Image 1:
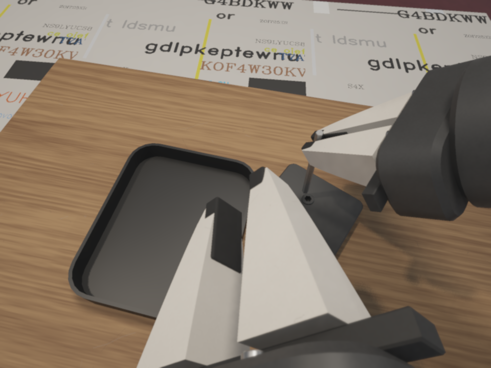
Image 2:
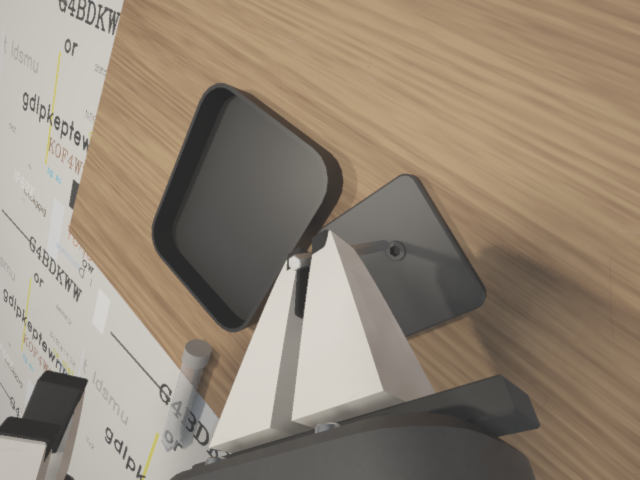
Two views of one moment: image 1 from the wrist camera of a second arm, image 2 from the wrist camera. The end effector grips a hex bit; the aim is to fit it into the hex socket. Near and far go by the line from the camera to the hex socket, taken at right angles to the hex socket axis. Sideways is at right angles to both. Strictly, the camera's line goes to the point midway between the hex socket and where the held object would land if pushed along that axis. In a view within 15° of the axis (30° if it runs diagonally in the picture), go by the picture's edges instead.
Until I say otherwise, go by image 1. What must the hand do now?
Tilt the hex bit's rear end 3 degrees to the right, pivoting on its leading end. Move the hex bit 4.5 mm to the right and 0.9 mm toward the viewer. Then push it straight in.
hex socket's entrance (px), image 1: (308,198)
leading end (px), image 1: (305,191)
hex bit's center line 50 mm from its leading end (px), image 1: (314,153)
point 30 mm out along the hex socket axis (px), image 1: (316,179)
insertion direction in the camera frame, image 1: [-0.03, 0.52, 0.85]
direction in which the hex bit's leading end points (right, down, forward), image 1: [0.03, 0.53, 0.85]
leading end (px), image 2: (385,244)
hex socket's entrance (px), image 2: (394,251)
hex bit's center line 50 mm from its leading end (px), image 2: (330,255)
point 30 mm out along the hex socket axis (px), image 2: (372,260)
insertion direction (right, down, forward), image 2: [0.51, -0.10, 0.86]
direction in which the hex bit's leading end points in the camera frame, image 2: [0.55, -0.07, 0.83]
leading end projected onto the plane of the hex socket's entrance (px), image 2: (390,243)
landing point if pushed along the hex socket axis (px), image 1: (303,195)

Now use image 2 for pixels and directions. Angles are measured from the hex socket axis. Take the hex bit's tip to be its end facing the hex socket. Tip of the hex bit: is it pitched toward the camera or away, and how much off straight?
Toward, 2°

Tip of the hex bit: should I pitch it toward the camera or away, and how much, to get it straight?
Away, 2°
